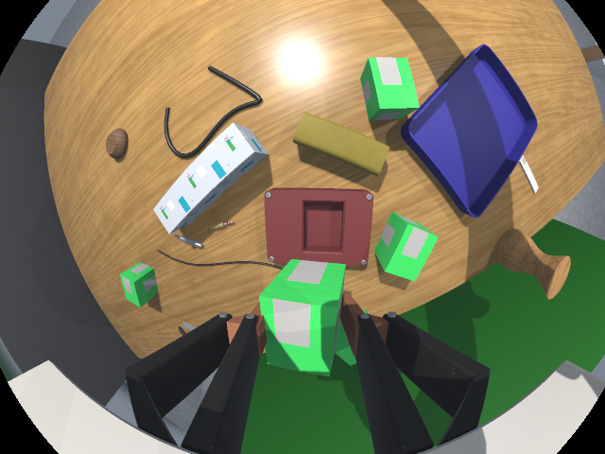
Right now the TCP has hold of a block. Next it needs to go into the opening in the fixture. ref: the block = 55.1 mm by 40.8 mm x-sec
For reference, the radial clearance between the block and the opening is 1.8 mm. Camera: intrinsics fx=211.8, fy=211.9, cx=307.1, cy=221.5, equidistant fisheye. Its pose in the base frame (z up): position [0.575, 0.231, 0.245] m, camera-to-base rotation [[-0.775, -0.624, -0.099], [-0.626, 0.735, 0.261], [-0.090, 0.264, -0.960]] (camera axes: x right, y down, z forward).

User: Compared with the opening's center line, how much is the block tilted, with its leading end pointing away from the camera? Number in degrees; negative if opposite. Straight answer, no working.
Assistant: 4
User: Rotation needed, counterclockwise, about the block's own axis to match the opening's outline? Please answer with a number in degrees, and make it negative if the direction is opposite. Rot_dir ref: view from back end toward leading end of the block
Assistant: 0
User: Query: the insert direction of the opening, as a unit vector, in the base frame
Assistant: [0.00, 0.00, -1.00]
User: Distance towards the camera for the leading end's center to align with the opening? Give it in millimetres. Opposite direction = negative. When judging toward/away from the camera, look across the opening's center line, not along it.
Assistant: 27
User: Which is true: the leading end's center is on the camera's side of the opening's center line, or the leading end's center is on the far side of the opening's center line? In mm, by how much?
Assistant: 27 mm to the far side
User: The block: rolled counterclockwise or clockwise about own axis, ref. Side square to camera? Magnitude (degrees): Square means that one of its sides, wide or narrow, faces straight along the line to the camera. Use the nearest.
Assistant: 17° counterclockwise
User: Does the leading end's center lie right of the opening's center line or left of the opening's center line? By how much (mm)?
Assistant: 1 mm left
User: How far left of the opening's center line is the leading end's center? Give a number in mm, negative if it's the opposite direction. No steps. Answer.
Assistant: 1
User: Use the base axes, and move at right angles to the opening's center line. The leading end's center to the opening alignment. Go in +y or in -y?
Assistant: -y
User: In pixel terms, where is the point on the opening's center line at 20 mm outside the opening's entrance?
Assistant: (322, 233)
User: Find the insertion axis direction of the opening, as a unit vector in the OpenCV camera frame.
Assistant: [0.09, -0.26, 0.96]
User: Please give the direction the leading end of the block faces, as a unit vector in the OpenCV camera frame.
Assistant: [0.23, -0.19, 0.95]
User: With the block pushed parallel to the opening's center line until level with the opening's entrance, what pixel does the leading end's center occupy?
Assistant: (320, 250)
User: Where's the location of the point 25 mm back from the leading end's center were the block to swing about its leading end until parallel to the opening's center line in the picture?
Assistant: (314, 314)
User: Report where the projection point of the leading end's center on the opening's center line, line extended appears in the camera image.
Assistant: (320, 263)
